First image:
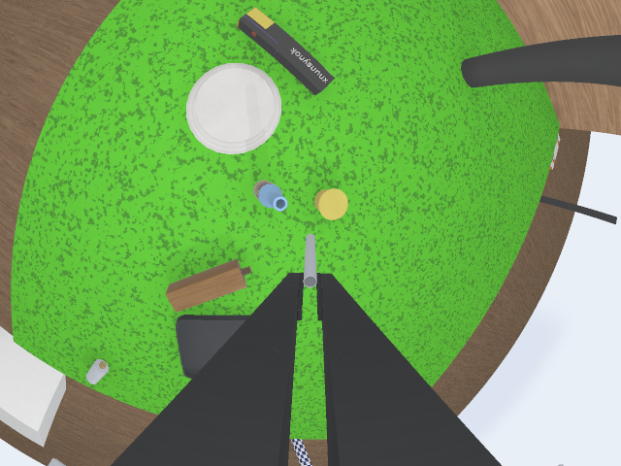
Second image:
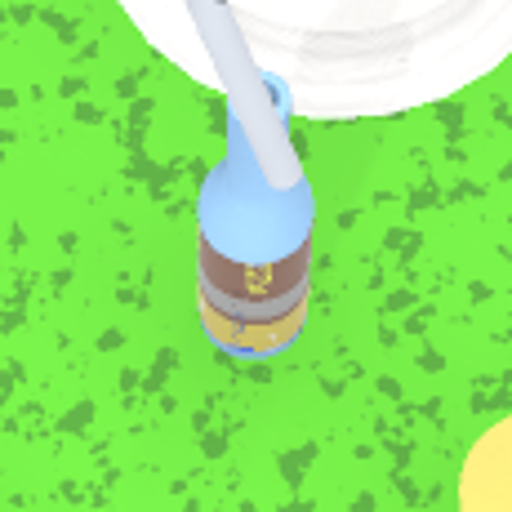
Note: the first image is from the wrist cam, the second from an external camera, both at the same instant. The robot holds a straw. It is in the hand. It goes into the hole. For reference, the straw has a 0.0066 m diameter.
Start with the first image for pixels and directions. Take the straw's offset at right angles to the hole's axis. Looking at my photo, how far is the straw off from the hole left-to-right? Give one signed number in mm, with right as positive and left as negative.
+17 mm
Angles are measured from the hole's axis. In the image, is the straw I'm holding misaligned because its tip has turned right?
Yes
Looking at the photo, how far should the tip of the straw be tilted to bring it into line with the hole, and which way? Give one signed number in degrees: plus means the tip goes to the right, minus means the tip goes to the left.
-19°
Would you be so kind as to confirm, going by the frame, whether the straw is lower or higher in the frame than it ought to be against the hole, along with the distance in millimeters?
Lower, 23 mm
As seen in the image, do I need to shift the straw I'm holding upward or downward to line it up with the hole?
upward
